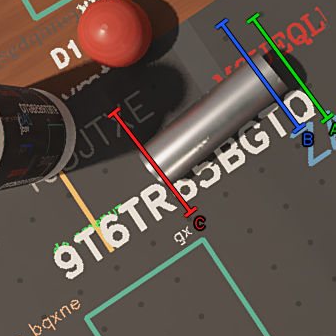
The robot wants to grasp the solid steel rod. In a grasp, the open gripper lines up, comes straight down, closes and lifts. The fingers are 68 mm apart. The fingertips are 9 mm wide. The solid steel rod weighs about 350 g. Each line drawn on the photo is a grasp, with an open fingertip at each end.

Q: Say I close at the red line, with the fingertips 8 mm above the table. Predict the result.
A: It's held firmly, and lifts cleanly.
